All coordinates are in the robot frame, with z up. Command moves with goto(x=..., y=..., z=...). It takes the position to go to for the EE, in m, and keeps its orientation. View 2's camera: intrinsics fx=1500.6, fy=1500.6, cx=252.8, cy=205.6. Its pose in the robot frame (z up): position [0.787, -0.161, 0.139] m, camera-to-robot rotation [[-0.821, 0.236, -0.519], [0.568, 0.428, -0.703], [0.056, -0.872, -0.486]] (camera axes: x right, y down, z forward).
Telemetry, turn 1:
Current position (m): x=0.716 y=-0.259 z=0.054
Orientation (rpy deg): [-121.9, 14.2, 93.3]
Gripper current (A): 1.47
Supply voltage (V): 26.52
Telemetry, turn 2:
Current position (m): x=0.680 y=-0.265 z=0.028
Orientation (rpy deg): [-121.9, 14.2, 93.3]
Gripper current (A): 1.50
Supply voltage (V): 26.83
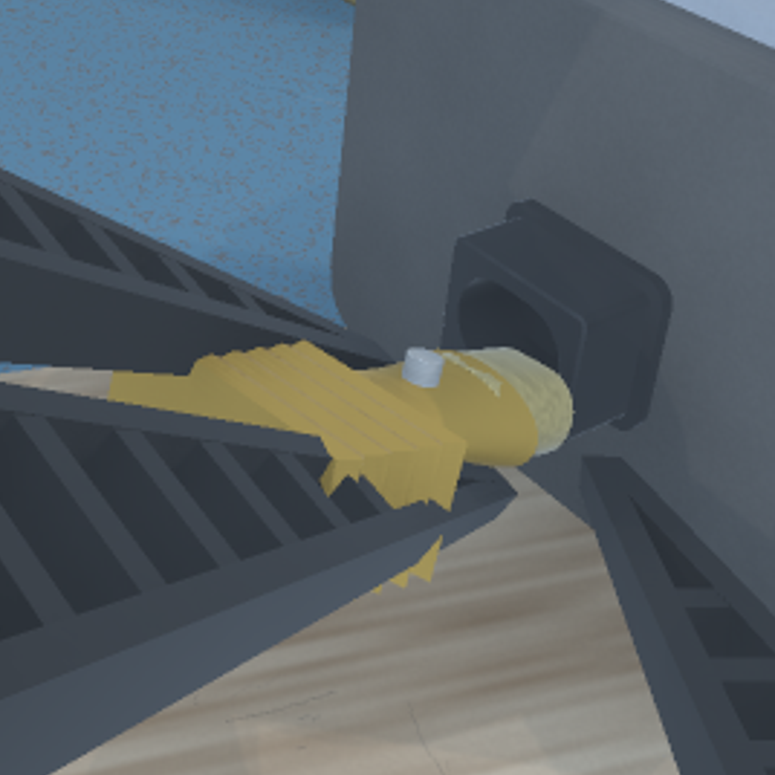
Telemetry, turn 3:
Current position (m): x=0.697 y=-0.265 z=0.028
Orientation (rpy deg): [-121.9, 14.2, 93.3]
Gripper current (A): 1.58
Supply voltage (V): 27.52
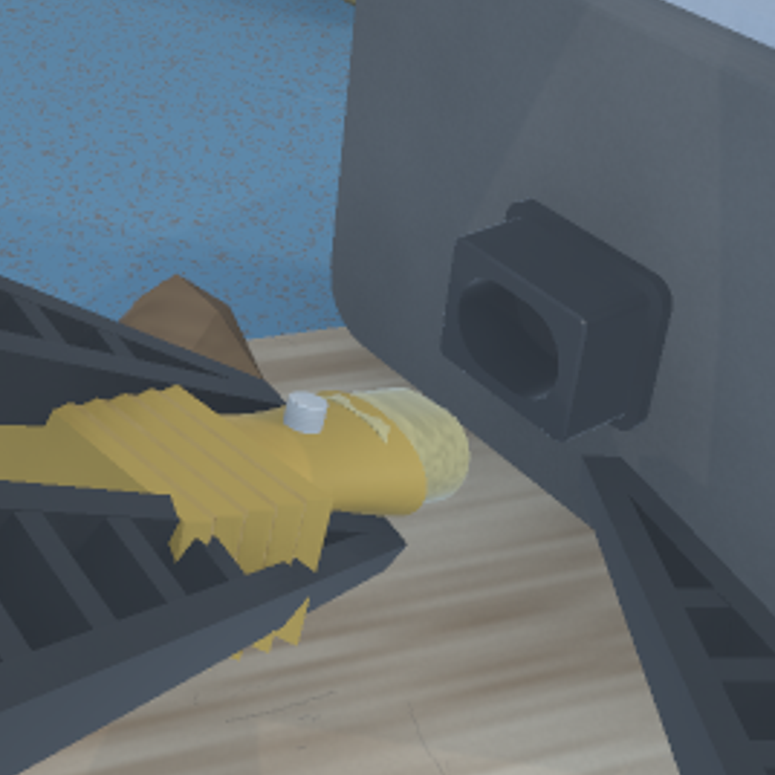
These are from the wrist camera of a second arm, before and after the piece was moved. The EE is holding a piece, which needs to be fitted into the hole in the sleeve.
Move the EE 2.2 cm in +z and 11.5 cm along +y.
goto(x=0.697, y=-0.150, z=0.050)
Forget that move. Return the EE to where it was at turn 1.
goto(x=0.716, y=-0.259, z=0.054)
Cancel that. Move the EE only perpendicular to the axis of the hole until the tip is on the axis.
goto(x=0.697, y=-0.271, z=0.033)
